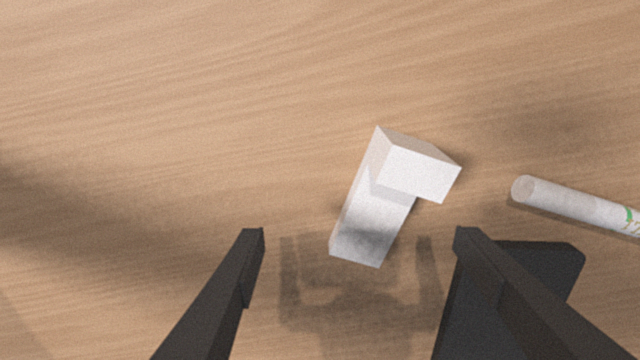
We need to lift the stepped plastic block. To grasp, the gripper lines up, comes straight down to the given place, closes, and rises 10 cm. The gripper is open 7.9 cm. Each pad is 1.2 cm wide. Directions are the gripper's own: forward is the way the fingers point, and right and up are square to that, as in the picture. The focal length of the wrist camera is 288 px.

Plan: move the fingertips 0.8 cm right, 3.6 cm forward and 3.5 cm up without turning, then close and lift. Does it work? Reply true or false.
false

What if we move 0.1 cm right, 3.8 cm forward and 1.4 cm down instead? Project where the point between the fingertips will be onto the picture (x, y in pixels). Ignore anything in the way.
(351, 220)

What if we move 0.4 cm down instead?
(358, 246)
